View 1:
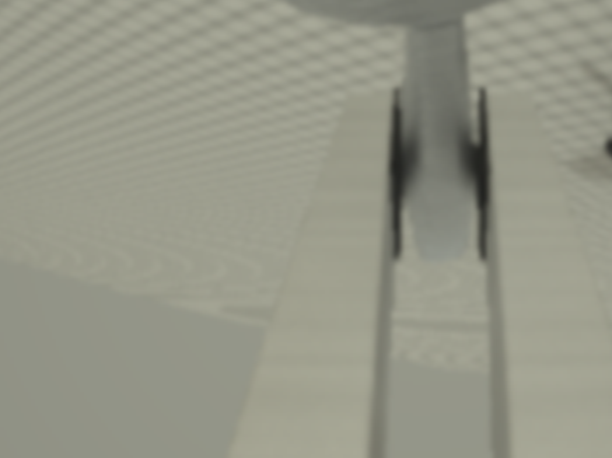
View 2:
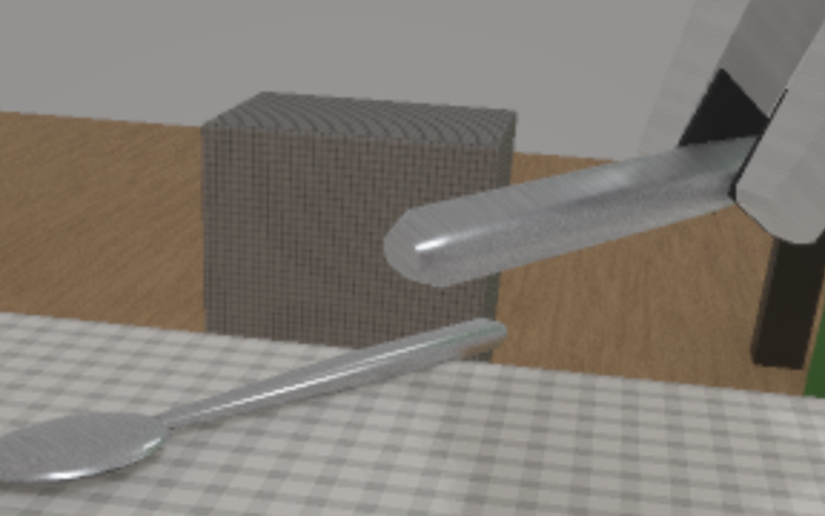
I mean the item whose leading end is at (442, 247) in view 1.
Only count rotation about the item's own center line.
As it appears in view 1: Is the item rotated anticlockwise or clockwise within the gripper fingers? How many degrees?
13° anticlockwise

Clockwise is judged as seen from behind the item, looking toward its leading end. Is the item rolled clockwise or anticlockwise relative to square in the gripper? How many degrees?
13° anticlockwise
